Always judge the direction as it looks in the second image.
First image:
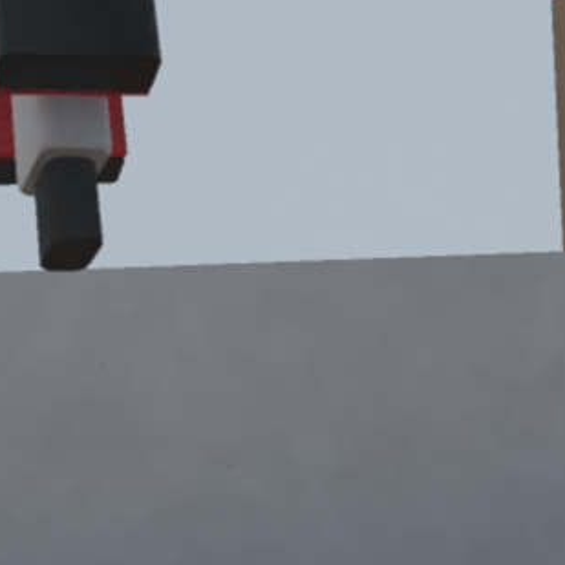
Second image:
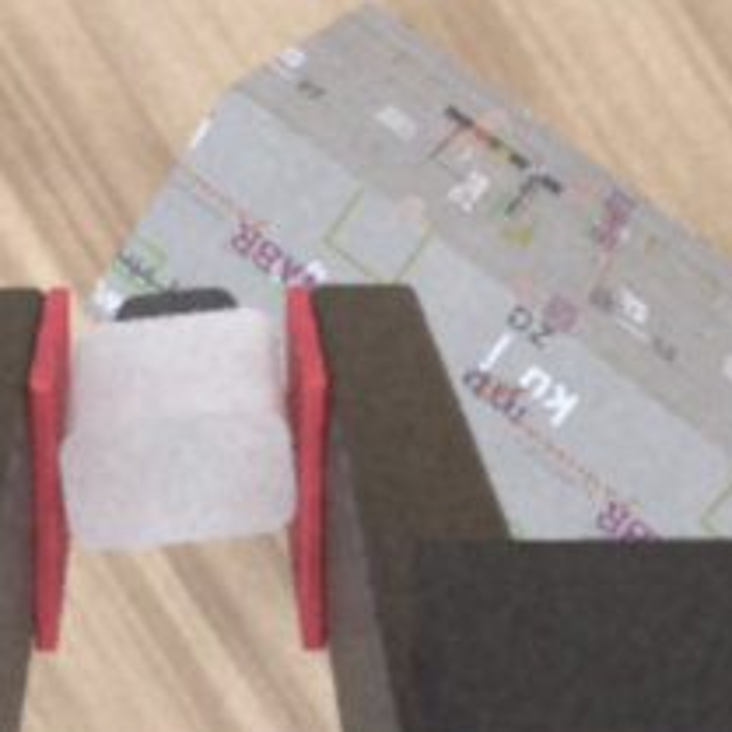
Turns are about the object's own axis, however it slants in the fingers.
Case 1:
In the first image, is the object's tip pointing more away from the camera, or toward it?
Toward

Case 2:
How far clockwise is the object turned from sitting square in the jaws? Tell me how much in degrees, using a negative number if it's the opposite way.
-6.2

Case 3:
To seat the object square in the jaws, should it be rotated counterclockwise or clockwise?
Clockwise
